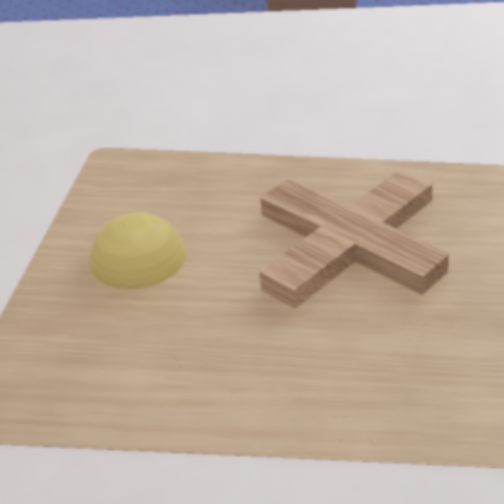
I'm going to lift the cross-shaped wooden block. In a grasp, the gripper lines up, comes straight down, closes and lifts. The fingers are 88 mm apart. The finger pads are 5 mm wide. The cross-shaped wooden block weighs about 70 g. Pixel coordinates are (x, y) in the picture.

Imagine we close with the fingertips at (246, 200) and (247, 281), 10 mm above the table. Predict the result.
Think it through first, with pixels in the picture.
Way in: clear.
Between the pads: nothing. They close 5 mm to the side of it.
Answer: The fingers miss it, and close on air.
